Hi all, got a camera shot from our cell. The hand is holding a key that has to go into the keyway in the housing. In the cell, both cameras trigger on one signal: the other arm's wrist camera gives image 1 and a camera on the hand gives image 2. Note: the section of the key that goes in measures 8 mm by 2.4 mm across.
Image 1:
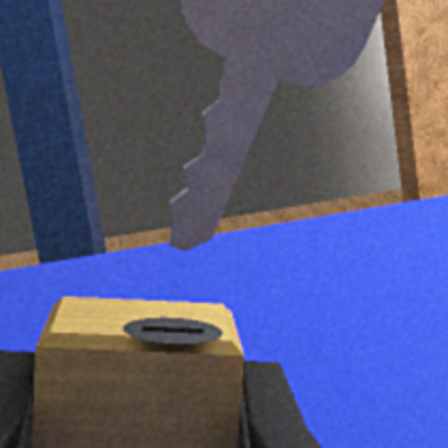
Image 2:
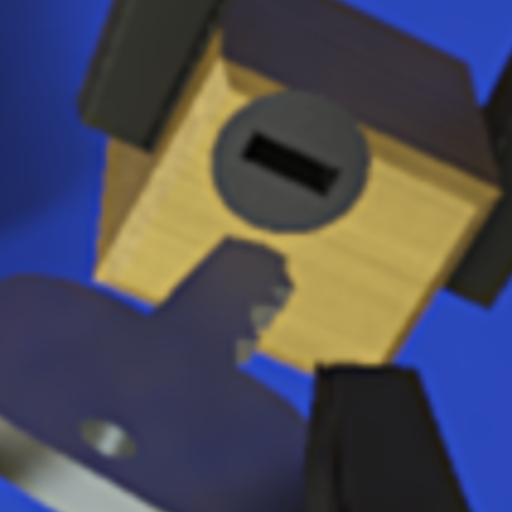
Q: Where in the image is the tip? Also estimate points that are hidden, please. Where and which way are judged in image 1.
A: (177, 246)
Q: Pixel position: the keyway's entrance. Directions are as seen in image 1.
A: (173, 330)
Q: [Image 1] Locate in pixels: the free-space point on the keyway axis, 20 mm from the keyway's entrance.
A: (181, 188)
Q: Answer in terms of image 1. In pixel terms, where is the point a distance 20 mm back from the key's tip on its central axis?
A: (230, 116)
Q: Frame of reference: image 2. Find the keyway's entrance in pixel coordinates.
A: (290, 164)
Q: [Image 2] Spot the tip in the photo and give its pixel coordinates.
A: (269, 261)
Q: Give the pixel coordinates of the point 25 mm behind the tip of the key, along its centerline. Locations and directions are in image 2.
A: (191, 350)
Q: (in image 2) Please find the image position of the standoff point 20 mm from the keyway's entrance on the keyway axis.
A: (297, 271)
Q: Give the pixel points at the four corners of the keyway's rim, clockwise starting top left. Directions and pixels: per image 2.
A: (254, 129), (342, 170), (325, 197), (238, 157)
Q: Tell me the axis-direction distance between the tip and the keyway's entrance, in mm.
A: 11
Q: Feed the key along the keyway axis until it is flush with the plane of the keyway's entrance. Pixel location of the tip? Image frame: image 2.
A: (267, 202)
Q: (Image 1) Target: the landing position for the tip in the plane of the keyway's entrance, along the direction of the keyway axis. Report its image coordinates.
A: (172, 322)
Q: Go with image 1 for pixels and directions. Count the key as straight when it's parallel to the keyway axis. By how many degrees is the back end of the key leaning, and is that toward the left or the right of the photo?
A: 18°, toward the right.
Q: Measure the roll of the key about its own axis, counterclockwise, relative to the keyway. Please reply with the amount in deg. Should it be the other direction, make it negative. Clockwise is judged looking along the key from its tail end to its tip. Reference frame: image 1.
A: 1
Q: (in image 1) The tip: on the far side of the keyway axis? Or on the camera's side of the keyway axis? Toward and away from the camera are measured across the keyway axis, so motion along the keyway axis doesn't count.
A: far side
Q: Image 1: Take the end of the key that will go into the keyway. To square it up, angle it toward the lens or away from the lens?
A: Toward the lens
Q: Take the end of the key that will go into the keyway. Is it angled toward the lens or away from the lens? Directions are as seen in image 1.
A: Away from the lens
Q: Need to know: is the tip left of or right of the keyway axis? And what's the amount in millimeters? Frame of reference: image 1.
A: 0 mm
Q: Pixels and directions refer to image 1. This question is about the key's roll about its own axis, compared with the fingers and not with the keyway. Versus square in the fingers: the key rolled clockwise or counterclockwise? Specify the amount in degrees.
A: 23° clockwise
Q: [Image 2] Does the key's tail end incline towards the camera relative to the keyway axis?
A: yes
